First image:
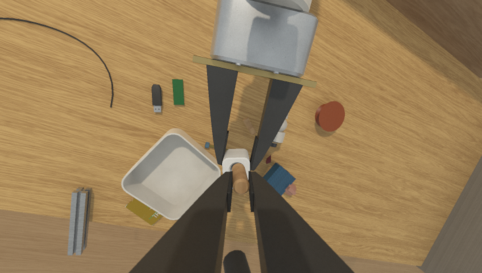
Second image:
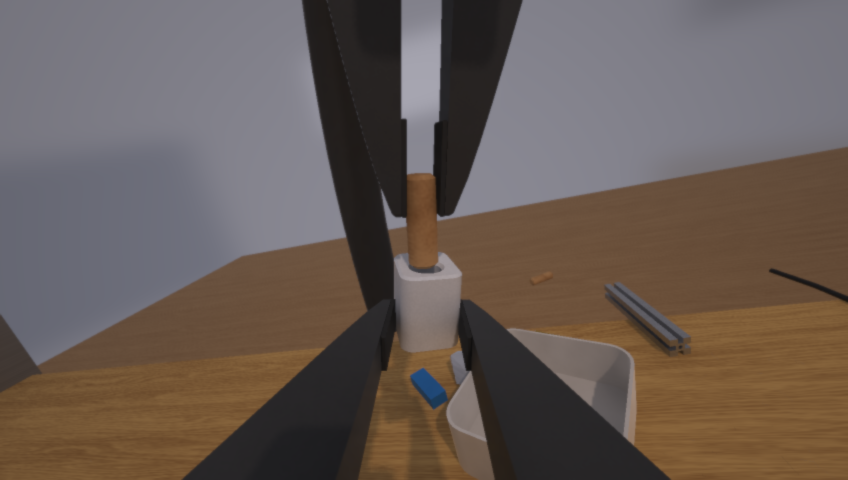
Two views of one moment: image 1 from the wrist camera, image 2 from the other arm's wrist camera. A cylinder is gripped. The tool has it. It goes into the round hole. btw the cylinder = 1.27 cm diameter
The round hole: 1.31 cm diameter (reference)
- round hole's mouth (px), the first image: [236, 169]
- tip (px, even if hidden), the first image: [238, 169]
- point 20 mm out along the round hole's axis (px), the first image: [236, 178]
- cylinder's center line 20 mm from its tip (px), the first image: [239, 177]
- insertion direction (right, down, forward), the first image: [-0.01, -0.18, 0.98]
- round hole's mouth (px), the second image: [426, 266]
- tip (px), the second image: [423, 264]
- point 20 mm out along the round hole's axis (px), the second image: [427, 221]
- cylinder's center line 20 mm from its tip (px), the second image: [421, 219]
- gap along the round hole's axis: 1.4 mm
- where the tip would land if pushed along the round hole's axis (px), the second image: [423, 267]
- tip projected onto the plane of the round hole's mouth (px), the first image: [238, 168]

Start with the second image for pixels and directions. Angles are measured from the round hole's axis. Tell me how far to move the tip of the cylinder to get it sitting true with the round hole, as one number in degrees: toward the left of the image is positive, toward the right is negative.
4°

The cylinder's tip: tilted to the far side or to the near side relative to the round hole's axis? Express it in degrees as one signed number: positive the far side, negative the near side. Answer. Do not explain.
1

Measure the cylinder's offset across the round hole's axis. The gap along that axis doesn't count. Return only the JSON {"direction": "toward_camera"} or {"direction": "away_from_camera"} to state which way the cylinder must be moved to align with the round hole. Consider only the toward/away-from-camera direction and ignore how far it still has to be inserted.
{"direction": "away_from_camera"}

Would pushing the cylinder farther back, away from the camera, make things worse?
No
